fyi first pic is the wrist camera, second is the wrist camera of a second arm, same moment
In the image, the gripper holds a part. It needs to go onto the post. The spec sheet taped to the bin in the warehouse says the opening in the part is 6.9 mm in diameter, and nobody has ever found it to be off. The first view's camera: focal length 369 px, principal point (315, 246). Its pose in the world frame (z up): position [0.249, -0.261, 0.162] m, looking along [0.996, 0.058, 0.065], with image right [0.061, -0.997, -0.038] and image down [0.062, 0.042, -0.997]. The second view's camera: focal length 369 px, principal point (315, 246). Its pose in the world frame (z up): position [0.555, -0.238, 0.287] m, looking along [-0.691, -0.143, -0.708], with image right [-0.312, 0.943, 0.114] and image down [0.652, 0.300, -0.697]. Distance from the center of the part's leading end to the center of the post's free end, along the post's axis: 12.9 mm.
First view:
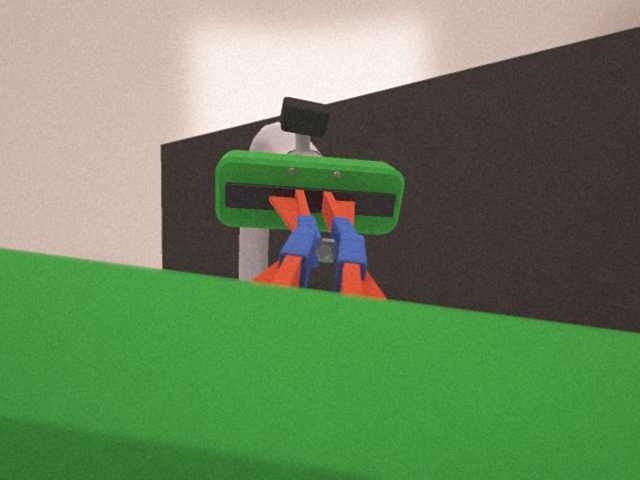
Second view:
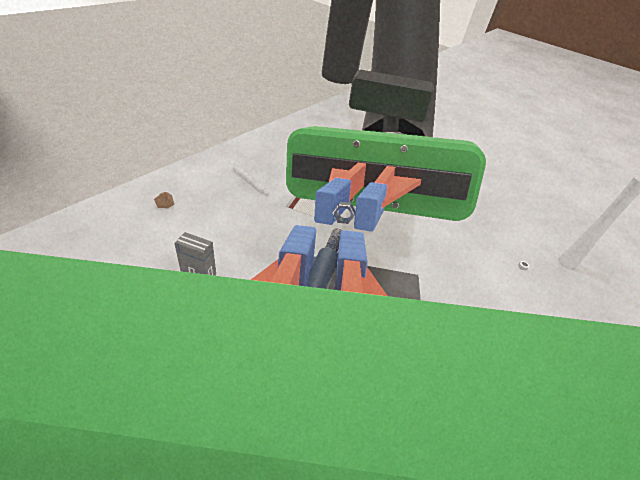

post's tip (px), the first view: (325, 251)
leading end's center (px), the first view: (326, 248)
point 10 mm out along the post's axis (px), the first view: (324, 250)
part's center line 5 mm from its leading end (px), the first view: (327, 251)
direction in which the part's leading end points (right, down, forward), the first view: [0.01, -0.27, 0.96]
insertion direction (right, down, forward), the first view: [0.05, 0.05, 1.00]
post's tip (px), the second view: (338, 232)
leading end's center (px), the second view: (343, 214)
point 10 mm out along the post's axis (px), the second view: (343, 219)
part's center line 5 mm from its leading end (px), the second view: (345, 211)
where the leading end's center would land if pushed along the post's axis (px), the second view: (336, 231)
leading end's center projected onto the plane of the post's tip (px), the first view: (327, 249)
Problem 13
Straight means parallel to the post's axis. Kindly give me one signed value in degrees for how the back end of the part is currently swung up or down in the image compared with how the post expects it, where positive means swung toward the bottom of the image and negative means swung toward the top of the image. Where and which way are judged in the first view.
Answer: +19°
